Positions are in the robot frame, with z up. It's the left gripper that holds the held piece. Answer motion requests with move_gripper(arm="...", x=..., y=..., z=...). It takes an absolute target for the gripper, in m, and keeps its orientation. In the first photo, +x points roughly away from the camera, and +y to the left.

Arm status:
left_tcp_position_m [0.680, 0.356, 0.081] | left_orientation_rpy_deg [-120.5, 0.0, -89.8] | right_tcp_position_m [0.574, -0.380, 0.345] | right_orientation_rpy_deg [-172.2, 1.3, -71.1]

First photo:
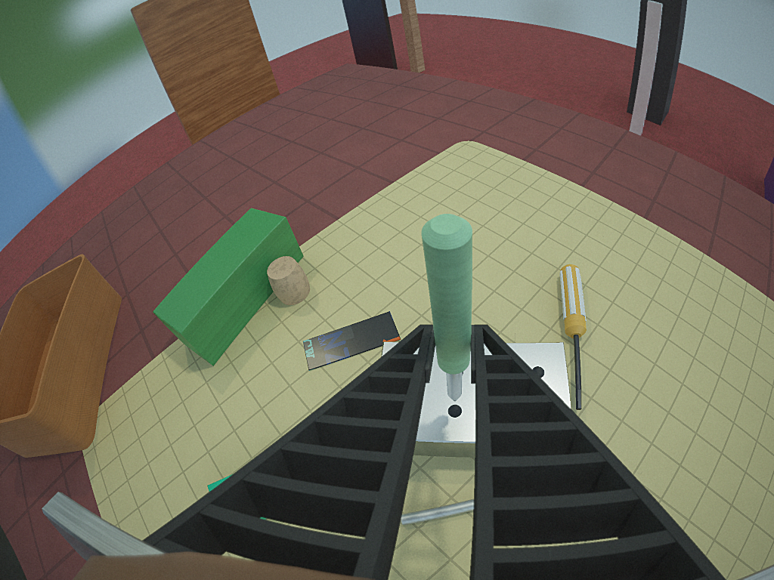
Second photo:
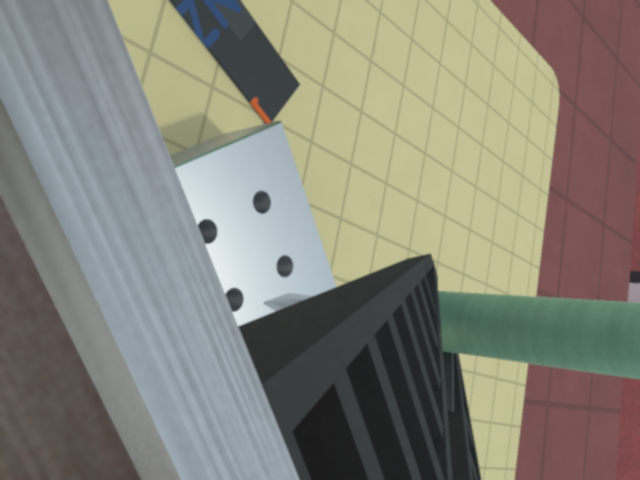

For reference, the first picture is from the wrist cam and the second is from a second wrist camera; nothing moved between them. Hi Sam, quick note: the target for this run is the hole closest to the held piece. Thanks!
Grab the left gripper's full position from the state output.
[0.680, 0.356, 0.081]

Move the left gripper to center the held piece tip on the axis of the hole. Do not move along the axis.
move_gripper(arm="left", x=0.680, y=0.356, z=0.081)
